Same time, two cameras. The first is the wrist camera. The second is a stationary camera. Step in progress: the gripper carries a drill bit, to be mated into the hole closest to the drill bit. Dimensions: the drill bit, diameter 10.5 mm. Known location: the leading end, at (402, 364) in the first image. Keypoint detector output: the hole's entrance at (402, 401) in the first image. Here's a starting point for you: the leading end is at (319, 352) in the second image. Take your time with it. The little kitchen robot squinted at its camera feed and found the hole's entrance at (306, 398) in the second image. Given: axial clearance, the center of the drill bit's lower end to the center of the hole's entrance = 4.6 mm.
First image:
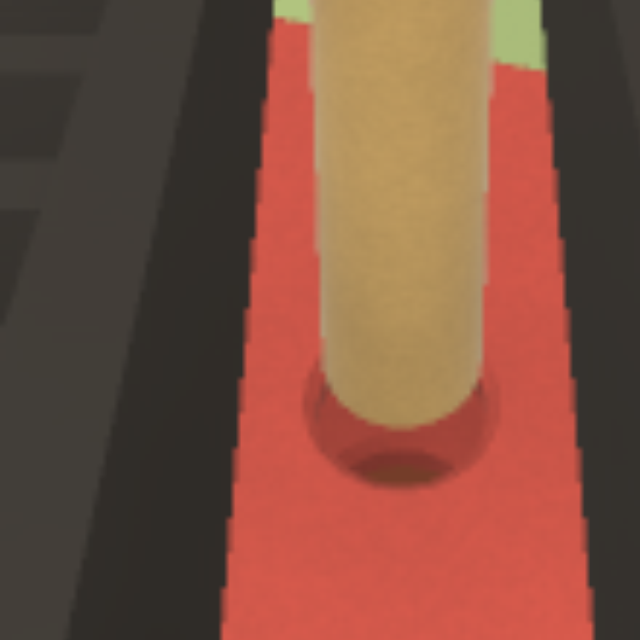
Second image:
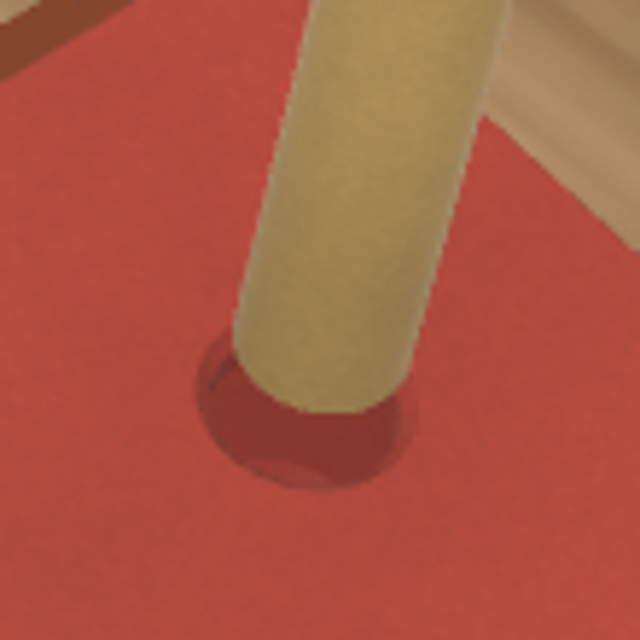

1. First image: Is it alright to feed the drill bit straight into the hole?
Yes. It's lined up and straight, so guide it straight in.
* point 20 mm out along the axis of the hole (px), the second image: (362, 189)
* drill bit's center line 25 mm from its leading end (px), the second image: (390, 81)
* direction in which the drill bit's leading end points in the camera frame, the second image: [-0.06, 0.61, 0.79]
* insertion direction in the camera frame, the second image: [-0.06, 0.61, 0.79]
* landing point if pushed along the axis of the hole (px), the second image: (306, 398)
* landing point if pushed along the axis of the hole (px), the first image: (402, 401)
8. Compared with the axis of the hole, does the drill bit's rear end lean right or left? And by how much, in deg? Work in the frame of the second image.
0°
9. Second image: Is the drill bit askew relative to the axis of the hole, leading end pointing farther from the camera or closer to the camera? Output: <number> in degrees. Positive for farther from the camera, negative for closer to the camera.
0
